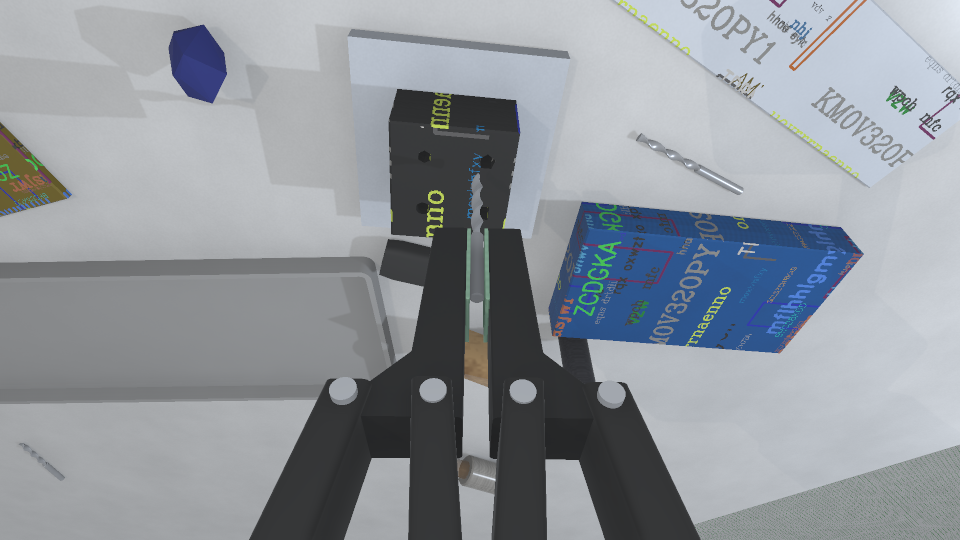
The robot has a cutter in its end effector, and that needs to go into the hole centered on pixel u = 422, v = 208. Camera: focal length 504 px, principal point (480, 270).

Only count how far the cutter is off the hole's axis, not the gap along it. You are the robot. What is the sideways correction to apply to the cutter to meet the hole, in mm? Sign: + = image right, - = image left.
-16 mm

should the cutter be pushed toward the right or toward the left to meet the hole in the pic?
toward the left

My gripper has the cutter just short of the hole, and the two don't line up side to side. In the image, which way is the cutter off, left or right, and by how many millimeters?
Right, 16 mm

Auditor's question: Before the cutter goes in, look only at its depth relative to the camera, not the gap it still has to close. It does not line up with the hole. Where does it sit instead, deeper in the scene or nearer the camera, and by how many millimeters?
Nearer the camera, 18 mm

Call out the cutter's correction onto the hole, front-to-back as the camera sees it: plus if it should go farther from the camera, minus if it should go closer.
+18 mm

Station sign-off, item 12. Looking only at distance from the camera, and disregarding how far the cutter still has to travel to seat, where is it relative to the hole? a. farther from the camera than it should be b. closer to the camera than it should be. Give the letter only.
b
